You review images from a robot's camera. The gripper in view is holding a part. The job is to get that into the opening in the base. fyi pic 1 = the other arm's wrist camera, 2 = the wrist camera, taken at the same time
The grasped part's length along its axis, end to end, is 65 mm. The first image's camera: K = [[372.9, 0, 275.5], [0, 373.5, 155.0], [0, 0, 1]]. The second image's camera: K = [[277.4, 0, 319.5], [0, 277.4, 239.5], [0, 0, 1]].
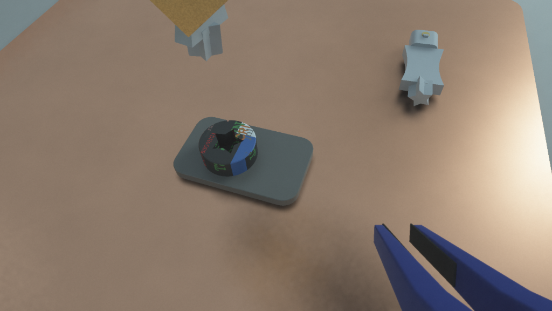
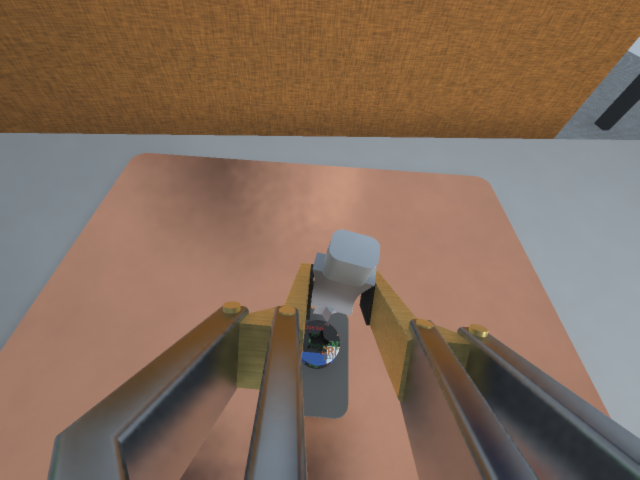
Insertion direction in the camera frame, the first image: [0.05, 0.61, 0.79]
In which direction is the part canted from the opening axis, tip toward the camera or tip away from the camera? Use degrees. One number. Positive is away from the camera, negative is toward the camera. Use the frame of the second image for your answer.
1.5
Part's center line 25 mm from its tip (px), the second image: (334, 290)
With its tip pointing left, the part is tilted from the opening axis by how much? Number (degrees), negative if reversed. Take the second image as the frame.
5.3
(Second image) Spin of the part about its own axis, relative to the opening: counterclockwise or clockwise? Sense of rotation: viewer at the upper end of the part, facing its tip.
Clockwise
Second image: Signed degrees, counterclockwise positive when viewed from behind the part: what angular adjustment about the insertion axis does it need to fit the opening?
+7.9
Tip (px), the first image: (205, 51)
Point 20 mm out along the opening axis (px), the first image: (221, 116)
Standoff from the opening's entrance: 60.8 mm
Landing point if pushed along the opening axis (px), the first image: (227, 140)
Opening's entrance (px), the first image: (227, 140)
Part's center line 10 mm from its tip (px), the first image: (202, 31)
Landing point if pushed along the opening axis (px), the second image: (318, 341)
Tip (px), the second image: (325, 308)
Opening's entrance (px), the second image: (318, 341)
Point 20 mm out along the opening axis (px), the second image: (319, 332)
